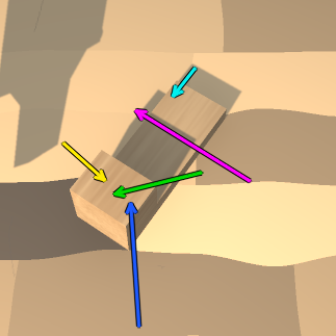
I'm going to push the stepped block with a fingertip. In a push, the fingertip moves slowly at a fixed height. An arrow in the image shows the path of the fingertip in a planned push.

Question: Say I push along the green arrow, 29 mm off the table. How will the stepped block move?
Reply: It slides, and turns clockwise by about 20° (seen from above).
